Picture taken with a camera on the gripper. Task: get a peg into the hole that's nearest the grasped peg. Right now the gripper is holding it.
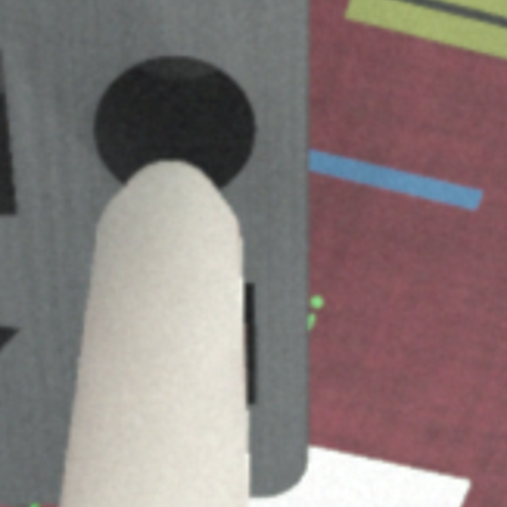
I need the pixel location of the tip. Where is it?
(170, 203)
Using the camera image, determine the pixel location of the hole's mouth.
(174, 130)
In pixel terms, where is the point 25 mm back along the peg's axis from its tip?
(166, 287)
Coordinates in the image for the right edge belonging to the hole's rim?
(255, 133)
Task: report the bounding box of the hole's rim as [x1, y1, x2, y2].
[93, 55, 255, 201]
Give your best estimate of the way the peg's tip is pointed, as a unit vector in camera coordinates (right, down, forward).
[0.00, -0.43, 0.90]
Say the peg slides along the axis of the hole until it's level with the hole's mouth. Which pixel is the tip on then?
(171, 184)
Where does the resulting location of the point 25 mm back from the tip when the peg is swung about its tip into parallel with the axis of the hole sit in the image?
(166, 293)
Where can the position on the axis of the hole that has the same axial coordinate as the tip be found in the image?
(173, 148)
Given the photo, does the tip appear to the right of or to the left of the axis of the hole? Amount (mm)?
0 mm
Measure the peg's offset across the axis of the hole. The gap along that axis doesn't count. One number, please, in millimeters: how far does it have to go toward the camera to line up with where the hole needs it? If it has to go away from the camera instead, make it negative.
+9 mm
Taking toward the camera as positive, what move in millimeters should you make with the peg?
9 mm
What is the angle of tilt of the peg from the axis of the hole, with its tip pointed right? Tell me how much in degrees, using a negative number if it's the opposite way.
0
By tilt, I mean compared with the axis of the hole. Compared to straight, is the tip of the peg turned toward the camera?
No
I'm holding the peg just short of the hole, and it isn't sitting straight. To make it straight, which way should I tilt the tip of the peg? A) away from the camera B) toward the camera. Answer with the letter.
B
